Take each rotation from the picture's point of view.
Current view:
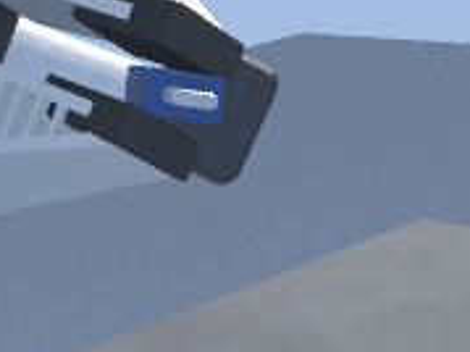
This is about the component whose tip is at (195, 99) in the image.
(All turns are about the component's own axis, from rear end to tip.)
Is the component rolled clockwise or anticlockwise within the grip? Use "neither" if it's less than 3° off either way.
anticlockwise

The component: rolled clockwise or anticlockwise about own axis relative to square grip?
anticlockwise
